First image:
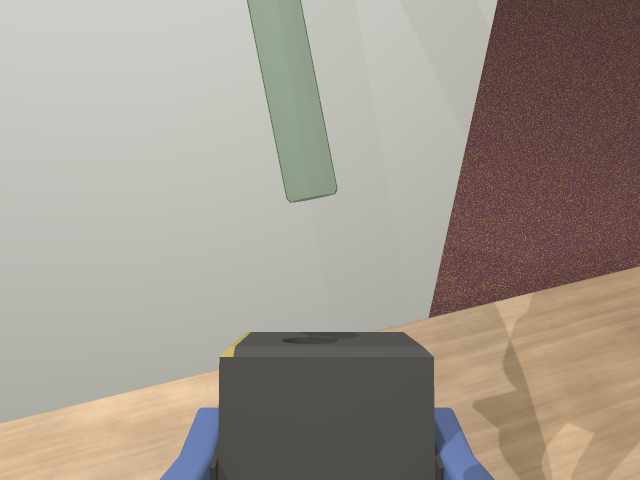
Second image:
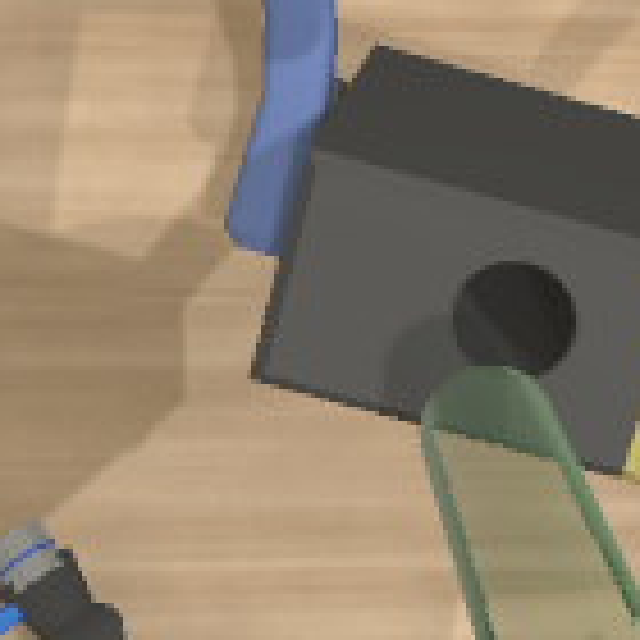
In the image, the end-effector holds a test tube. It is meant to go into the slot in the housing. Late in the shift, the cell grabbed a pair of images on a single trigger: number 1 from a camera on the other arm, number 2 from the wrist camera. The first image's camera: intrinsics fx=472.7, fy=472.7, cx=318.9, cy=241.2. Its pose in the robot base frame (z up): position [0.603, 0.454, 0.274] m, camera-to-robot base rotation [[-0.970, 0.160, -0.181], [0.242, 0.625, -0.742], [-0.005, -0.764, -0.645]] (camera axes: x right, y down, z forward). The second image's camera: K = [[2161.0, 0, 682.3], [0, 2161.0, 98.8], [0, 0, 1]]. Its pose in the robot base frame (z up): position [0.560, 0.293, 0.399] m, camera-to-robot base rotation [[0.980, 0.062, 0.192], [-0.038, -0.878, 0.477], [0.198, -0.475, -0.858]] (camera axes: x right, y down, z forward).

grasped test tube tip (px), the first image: (312, 198)
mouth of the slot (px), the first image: (310, 339)
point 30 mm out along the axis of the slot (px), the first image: (310, 214)
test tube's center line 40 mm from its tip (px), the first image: (279, 31)
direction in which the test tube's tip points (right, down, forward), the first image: [0.19, 0.98, 0.04]
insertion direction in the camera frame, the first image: [0.00, 1.00, -0.06]
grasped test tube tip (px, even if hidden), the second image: (485, 425)
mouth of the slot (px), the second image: (513, 322)
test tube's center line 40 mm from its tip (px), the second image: (553, 603)
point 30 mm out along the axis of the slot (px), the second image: (489, 427)
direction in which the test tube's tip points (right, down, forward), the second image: [-0.21, -0.19, 0.96]
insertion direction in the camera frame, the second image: [0.00, -0.23, 0.97]
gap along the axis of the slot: 34 mm
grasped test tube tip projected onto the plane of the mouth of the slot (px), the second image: (512, 307)
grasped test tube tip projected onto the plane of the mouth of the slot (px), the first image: (312, 340)
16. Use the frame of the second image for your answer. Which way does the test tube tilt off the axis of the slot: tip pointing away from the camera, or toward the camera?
away
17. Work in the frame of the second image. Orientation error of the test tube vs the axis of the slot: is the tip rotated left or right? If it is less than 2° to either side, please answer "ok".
left
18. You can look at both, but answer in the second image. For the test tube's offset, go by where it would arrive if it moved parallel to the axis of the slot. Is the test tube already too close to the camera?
Yes
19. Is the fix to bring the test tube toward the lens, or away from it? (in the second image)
Away from the lens, 2 mm.
